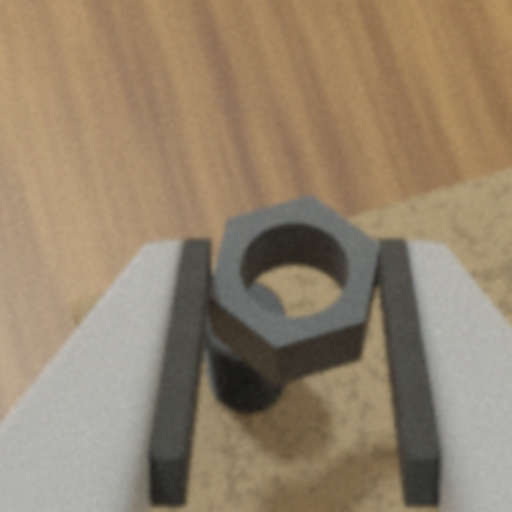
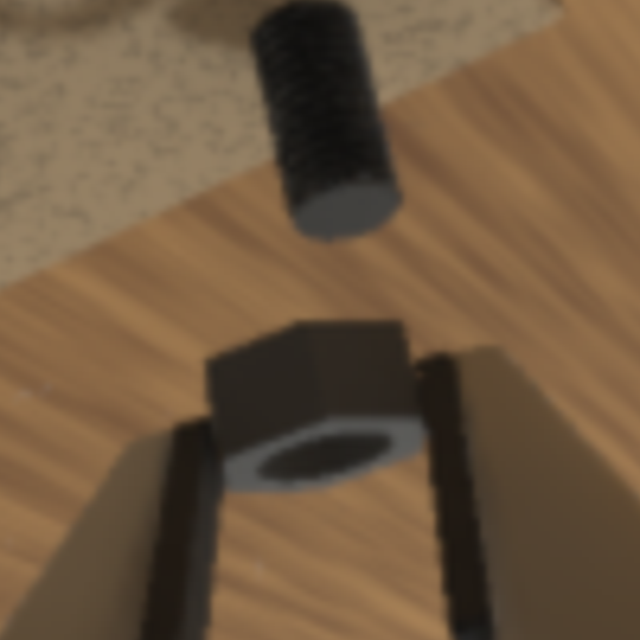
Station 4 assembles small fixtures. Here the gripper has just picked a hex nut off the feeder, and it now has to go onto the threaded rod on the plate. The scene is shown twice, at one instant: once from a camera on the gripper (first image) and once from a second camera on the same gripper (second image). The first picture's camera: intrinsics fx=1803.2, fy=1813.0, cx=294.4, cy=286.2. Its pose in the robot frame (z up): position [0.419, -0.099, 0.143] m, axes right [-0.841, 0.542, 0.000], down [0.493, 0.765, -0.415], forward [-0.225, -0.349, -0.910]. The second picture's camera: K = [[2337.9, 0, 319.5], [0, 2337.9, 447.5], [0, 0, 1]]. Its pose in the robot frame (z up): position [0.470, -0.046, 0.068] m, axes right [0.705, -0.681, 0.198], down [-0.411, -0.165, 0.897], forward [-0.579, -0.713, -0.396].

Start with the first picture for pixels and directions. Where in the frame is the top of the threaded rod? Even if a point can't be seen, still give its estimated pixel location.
(244, 317)

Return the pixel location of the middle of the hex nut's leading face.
(294, 311)

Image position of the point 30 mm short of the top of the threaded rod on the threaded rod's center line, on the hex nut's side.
(234, 159)

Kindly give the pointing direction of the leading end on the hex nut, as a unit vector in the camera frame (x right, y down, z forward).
[0.00, 0.52, 0.86]

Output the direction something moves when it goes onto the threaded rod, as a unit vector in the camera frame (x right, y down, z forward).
[0.00, 0.42, 0.91]

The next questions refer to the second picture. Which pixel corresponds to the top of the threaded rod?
(347, 214)

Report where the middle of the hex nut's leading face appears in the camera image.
(301, 357)

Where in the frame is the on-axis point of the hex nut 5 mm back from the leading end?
(319, 430)

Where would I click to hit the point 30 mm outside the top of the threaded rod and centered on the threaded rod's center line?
(444, 627)

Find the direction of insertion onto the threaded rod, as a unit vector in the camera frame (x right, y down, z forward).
[-0.20, -0.90, 0.40]

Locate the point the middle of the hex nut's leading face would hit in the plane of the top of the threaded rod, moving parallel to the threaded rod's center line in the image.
(267, 201)

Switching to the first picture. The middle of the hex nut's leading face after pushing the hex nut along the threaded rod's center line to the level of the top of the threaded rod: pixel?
(294, 363)

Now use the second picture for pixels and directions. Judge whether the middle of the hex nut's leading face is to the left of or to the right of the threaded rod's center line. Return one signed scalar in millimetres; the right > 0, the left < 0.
-5

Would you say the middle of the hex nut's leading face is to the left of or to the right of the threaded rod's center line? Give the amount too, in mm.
5 mm left

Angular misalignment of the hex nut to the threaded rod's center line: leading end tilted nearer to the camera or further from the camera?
nearer

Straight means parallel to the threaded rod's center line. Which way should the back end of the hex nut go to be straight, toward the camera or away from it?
Toward the camera, by 7°.

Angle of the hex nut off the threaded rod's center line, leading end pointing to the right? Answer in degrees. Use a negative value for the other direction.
-1

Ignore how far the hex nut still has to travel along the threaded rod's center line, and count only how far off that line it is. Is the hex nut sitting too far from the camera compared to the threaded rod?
No

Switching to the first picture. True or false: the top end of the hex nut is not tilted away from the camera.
False

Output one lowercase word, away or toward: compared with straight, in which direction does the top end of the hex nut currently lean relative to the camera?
away
